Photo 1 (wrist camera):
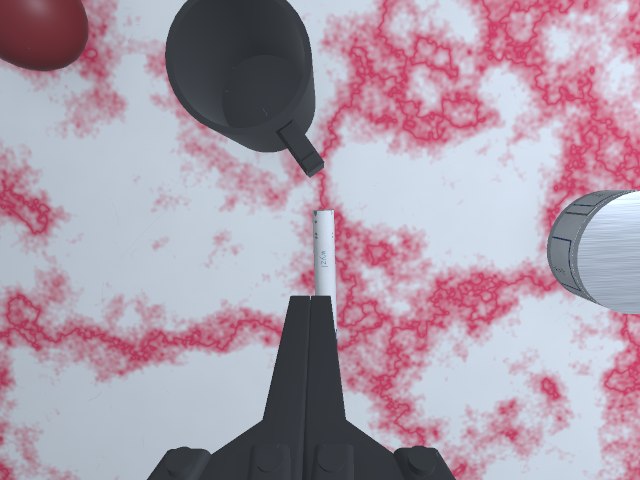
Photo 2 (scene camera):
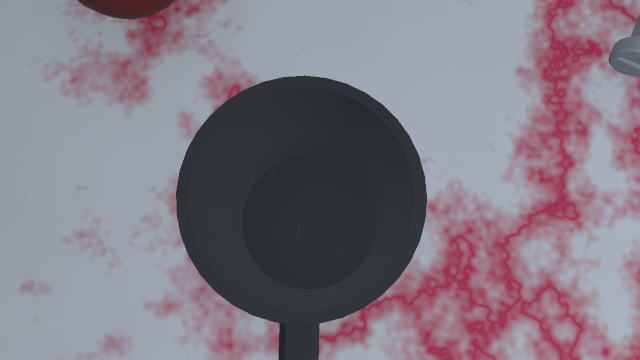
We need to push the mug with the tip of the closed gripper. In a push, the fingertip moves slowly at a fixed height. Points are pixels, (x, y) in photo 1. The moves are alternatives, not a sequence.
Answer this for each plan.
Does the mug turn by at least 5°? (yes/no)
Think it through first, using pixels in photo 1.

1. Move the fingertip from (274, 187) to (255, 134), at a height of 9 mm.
Center of mass: (263, 96)
Looking along the push, its line passes 17 mm left of the center of mass.
Pushing on the left turns it clockwise.
Answer: yes

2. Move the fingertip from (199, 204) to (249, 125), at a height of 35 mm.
Center of mass: (263, 96)
The line of the push goes through the center of mass.
That leaves almost no lever to turn it.
Answer: no
